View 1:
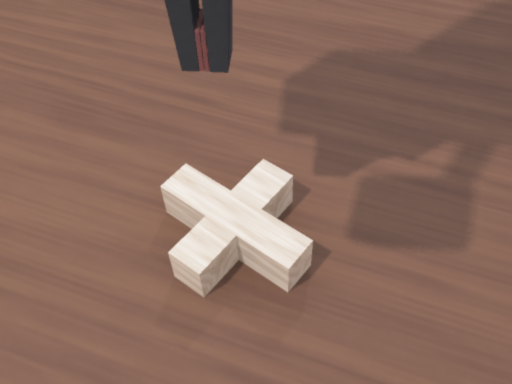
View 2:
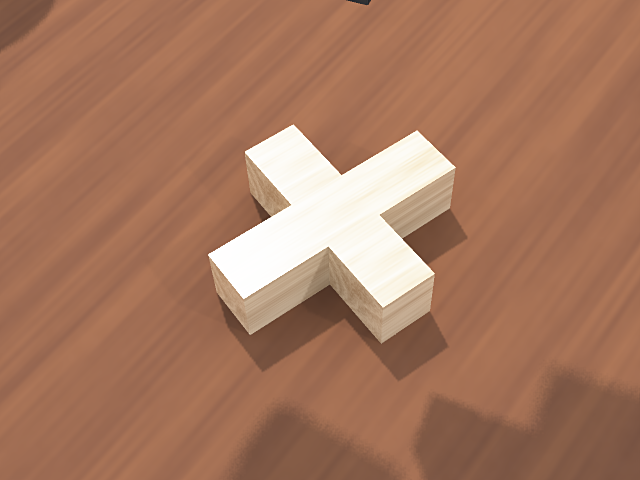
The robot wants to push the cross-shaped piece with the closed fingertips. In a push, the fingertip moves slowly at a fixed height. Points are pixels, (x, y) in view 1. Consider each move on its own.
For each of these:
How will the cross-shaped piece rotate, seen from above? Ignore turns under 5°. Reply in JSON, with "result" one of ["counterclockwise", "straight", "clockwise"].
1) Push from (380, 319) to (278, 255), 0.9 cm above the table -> {"result": "straight"}
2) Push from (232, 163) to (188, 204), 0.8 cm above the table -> {"result": "counterclockwise"}
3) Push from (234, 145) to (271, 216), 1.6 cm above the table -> {"result": "clockwise"}
